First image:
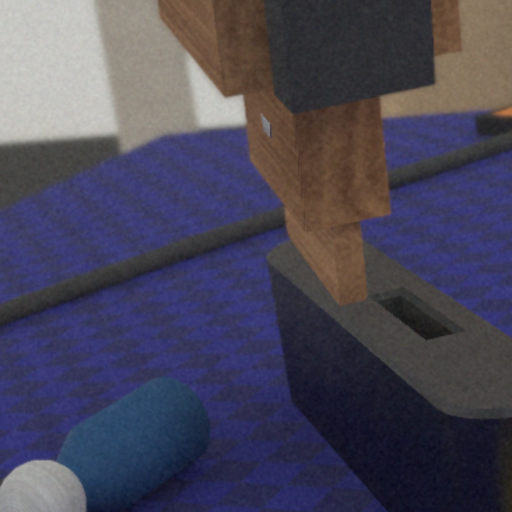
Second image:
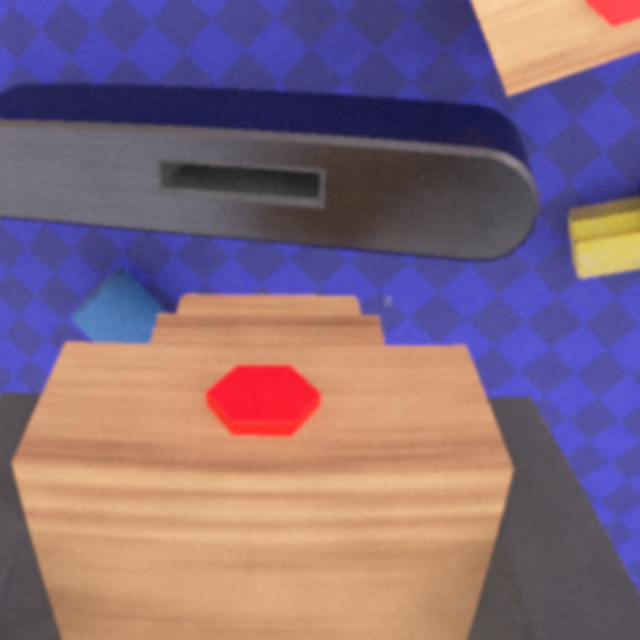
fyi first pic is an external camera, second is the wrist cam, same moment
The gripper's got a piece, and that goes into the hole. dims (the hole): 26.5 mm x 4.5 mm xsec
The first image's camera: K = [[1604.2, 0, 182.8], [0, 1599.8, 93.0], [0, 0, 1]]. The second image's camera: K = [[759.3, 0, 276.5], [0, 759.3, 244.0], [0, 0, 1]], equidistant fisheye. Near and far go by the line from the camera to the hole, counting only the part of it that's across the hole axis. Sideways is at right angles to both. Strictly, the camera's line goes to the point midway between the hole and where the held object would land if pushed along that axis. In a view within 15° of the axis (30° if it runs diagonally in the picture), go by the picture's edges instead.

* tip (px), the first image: x=325, y=267
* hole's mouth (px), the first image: x=414, y=312
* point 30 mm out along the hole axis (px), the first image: x=383, y=127
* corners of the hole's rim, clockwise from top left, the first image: x=374, y=295, x=400, y=289, x=457, y=330, x=429, y=337
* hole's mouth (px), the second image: x=236, y=181
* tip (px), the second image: x=269, y=307
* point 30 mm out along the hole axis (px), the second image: x=174, y=263
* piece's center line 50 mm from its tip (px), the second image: x=263, y=559
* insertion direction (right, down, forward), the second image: [0.21, -0.41, 0.89]
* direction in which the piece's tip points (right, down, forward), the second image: [0.00, -0.41, 0.91]
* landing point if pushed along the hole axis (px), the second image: x=285, y=270
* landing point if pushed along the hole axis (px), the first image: x=339, y=347
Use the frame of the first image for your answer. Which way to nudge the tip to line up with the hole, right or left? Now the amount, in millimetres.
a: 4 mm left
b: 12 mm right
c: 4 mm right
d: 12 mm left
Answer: b
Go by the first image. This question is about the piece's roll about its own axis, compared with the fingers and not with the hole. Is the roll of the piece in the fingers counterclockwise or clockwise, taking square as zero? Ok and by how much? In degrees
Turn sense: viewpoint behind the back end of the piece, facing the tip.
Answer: 0.0 degrees
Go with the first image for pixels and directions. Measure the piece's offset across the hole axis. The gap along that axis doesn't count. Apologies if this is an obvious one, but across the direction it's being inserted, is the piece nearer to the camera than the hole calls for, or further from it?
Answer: nearer
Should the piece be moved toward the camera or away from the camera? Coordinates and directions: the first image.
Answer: away from the camera
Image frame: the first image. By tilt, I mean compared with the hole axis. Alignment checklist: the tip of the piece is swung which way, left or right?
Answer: left
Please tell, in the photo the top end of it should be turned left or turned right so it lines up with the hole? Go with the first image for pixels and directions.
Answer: left
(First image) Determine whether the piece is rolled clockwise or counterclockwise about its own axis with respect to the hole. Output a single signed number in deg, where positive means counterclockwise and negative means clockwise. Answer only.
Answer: 0.0
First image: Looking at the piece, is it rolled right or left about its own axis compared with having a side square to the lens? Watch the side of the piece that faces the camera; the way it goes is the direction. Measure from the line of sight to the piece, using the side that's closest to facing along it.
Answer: right
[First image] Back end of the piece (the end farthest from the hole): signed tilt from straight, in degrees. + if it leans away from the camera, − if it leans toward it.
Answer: -11.2°
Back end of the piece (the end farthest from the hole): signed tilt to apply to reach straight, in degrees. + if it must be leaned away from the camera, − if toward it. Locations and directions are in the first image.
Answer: 11.2°
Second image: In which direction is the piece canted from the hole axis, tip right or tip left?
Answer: left
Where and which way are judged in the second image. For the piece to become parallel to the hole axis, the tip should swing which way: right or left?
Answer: right
